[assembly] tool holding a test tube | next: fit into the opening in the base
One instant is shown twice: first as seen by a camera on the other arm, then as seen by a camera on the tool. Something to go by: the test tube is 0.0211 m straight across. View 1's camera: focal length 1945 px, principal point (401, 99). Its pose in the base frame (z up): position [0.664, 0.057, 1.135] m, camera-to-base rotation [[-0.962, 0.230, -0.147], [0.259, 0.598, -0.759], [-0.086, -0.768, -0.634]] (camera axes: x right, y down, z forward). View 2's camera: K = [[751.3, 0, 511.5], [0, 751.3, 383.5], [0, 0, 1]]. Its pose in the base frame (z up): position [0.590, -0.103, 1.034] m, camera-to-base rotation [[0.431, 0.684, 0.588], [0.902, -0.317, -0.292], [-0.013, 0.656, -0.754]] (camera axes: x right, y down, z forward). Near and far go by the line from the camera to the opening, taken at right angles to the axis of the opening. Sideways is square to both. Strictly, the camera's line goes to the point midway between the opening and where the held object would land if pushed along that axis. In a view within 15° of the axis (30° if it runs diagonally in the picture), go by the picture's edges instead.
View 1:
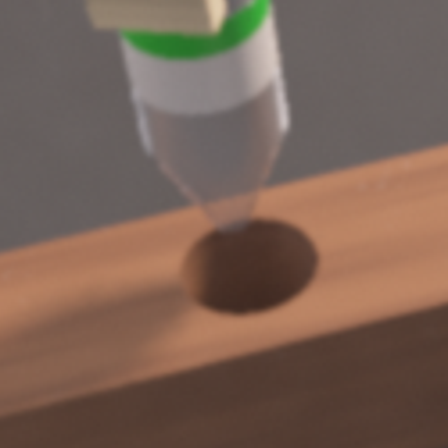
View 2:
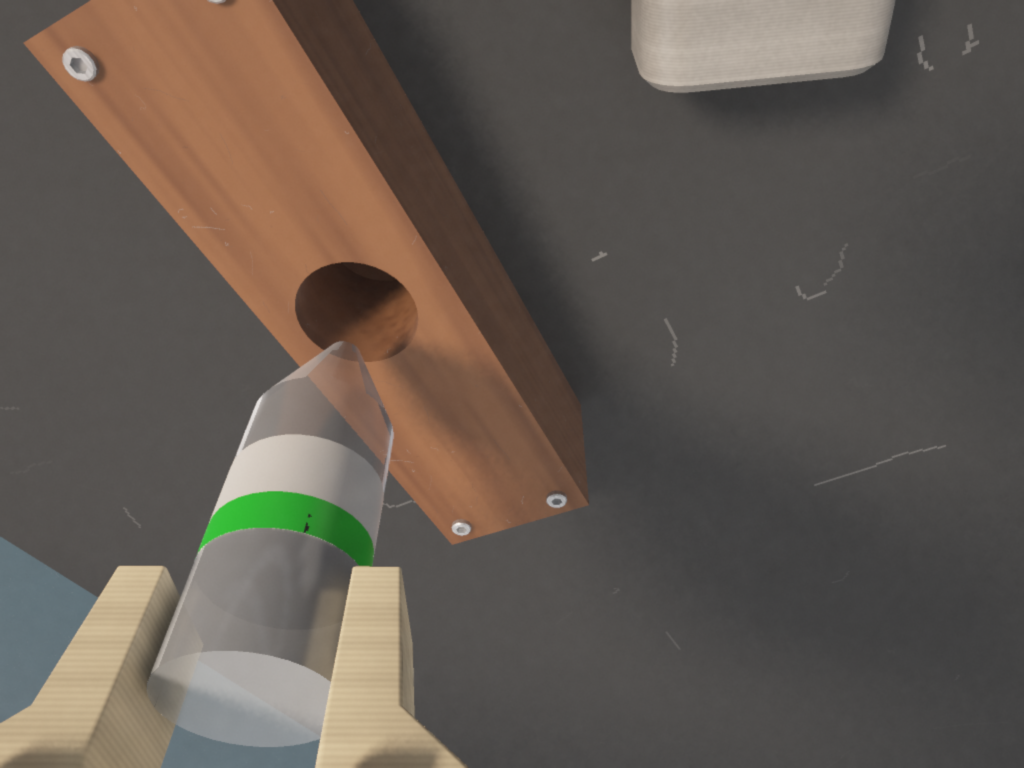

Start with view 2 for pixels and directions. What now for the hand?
Move the test tube 0.0018 m towards the camera. Then guide it straight in.
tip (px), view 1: (231, 219)
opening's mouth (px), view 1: (249, 265)
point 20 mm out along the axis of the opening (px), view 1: (231, 170)
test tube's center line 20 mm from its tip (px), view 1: (214, 122)
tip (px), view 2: (344, 353)
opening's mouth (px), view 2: (356, 314)
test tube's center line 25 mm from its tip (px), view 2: (315, 459)
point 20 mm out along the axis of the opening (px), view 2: (335, 388)
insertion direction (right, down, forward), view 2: [0.01, -0.66, 0.75]
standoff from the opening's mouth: 0.0090 m
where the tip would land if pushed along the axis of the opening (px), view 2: (353, 322)
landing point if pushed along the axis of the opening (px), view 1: (240, 261)

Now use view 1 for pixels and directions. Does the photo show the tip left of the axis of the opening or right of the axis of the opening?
left

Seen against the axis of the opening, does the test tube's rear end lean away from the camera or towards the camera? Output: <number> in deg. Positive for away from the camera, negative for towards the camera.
-1

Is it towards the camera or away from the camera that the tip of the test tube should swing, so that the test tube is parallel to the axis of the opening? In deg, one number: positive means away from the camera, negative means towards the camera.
-1
